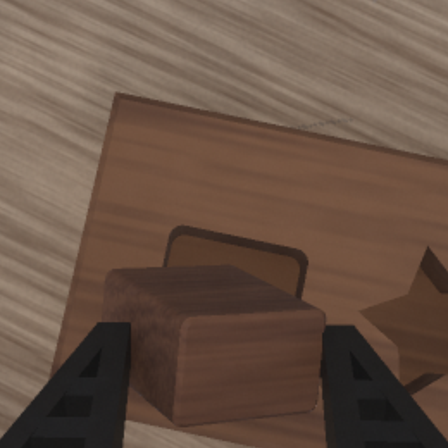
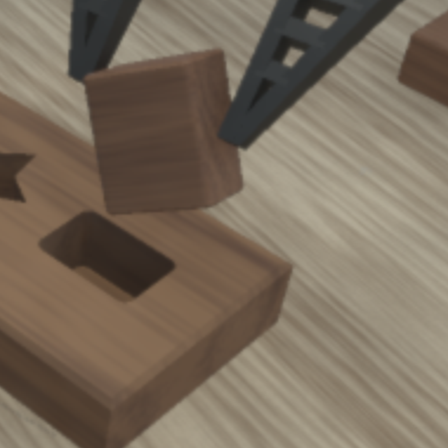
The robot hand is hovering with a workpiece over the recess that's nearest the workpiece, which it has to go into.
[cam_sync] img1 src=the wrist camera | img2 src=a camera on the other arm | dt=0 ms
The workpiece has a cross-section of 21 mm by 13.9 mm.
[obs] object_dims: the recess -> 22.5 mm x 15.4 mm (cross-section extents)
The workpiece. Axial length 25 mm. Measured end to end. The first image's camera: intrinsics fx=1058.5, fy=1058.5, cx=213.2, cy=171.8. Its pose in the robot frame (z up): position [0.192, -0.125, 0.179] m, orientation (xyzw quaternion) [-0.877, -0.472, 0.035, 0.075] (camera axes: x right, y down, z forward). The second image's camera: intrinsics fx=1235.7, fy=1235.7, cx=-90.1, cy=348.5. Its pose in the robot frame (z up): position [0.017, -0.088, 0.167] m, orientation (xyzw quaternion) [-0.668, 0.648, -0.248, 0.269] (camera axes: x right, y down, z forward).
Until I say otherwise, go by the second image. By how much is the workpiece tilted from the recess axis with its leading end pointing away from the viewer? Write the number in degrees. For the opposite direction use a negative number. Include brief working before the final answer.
If it were straight, the workpiece would be seen about 50° from end-on
It's seen about 80° from end-on
Its back end leans 80 - 50 = 30° away from the viewer, so its leading end points toward the viewer
Answer: -30
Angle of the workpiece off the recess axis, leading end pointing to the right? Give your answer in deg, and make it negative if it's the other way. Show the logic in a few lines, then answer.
Leading end at (174, 203)
20 mm back along its center line: (156, 89)
If it were straight, that would be at (192, 109)
The difference has a component of 37.6 px to the left
At about 6.06 px/mm, that's 37.6 / 6.06 = 6.2 mm
Its back end leans asin(6.2 / 20) = 18° that way, so its leading end points to the right
Answer: 18
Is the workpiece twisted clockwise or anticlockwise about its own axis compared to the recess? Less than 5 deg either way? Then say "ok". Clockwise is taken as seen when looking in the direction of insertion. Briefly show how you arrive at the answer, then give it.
Across its leading end, its midline runs from (126, 206) to (226, 199)
Matched to the recess, that would run from (132, 204) to (220, 201)
So it's rolled about 11° anticlockwise
Answer: anticlockwise
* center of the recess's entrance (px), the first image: (231, 284)
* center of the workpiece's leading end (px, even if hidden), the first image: (167, 312)
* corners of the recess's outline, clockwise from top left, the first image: (171, 222), (310, 251), (292, 347), (151, 318)
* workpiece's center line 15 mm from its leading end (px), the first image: (217, 344)
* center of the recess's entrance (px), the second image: (106, 254)
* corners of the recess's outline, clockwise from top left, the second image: (33, 244), (88, 207), (180, 265), (125, 306)
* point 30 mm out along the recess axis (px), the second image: (124, 122)
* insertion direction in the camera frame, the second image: [0.02, 0.68, 0.73]
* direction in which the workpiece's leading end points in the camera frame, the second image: [0.21, 0.94, 0.25]
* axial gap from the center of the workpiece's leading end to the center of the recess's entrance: 13.7 mm
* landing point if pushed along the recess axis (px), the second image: (164, 260)
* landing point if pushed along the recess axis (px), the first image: (170, 315)
